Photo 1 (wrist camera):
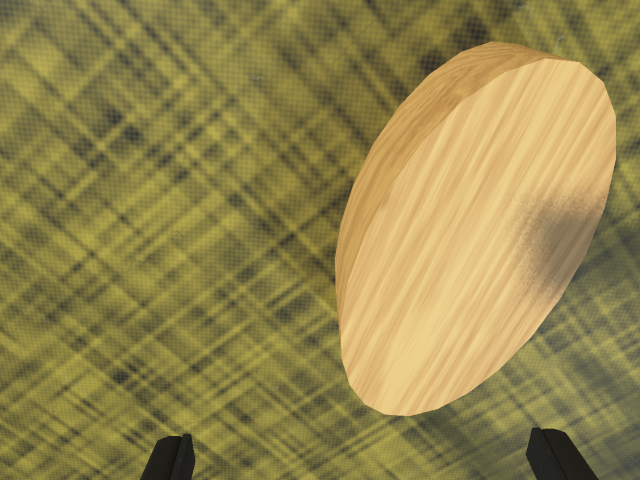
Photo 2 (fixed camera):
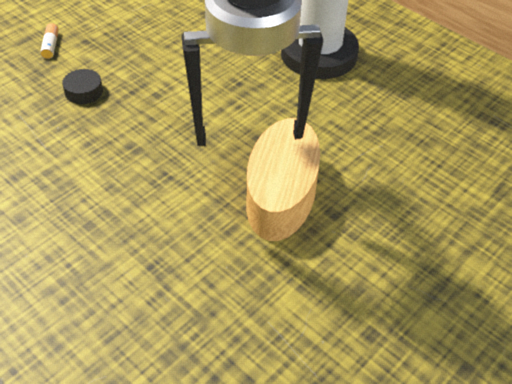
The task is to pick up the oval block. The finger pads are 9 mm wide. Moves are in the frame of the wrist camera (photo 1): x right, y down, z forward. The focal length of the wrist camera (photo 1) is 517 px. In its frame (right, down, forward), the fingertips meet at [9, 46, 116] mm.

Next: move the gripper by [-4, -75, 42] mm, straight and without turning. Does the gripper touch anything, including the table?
Yes

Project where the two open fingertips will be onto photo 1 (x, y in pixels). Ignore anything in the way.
[215, 146] and [460, 143]

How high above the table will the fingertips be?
19 mm

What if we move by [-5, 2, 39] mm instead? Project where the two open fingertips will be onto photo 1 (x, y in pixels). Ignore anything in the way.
[210, 401] and [460, 396]

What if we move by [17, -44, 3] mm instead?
[273, 248] and [598, 243]
